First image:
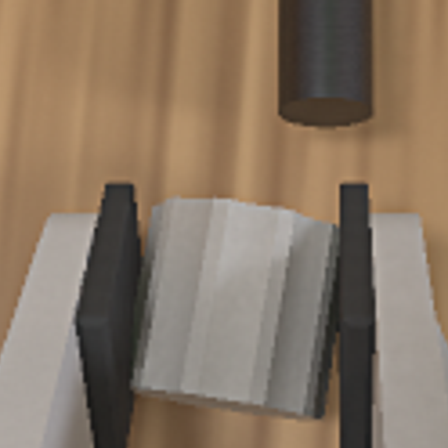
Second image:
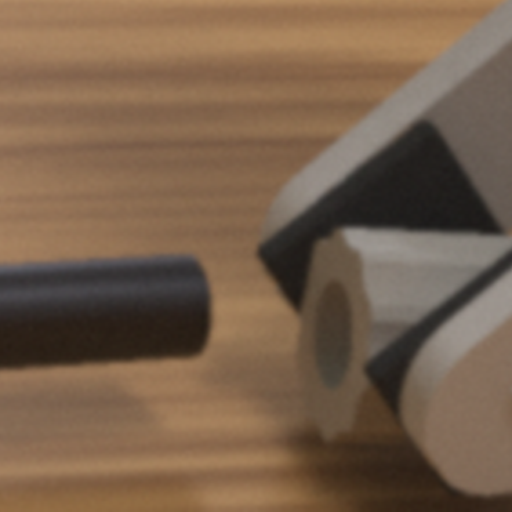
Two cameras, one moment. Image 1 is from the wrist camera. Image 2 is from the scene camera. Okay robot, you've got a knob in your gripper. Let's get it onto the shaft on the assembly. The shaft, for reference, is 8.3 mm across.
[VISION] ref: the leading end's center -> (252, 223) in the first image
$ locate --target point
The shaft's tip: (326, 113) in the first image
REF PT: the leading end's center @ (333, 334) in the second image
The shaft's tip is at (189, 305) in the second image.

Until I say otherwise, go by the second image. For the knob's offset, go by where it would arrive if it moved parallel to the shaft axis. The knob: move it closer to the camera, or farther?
Farther
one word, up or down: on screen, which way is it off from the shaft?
down
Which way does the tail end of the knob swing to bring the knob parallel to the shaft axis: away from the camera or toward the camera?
away
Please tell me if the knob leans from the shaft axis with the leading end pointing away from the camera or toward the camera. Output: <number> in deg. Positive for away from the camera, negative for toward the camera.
7
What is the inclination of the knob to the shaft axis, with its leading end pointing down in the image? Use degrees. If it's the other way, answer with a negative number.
-6
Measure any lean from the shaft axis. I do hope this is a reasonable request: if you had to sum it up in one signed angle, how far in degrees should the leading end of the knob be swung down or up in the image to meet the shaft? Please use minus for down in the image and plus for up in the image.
-6°
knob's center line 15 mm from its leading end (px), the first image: (222, 402)
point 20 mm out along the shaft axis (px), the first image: (326, 346)
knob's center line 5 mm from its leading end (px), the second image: (392, 337)
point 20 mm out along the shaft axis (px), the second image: (412, 292)
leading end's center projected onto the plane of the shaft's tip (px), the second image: (222, 341)
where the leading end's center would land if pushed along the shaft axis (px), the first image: (253, 112)
